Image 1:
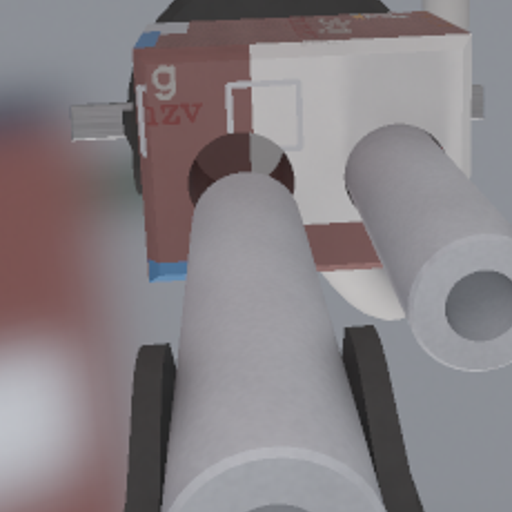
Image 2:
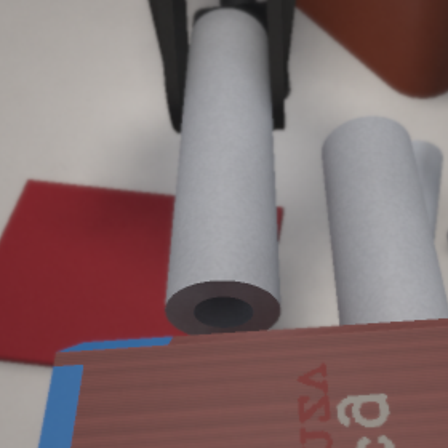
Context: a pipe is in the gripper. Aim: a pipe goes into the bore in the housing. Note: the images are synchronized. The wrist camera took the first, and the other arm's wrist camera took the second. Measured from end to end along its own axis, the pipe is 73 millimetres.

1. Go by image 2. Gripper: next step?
Swing the pipe's back end 2 degrees nearer to the camera, pivoting on its tip. Move the pipe 3.6 mm further from the camera. Then guide it straight in.
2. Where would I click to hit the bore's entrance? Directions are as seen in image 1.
(241, 183)
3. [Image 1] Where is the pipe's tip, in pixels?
(246, 224)
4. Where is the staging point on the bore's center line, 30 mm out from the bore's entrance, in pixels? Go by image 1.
(247, 255)
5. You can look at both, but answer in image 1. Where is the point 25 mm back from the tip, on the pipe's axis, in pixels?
(252, 289)
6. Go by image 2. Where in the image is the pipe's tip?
(223, 312)
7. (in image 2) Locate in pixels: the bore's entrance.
(223, 383)
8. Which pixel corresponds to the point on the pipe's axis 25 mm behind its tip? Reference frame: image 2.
(226, 197)
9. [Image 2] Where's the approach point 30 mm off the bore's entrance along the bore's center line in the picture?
(225, 229)
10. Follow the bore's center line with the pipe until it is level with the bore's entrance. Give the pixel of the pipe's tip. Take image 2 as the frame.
(222, 373)
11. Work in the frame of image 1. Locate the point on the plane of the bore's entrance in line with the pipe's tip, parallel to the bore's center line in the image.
(244, 202)
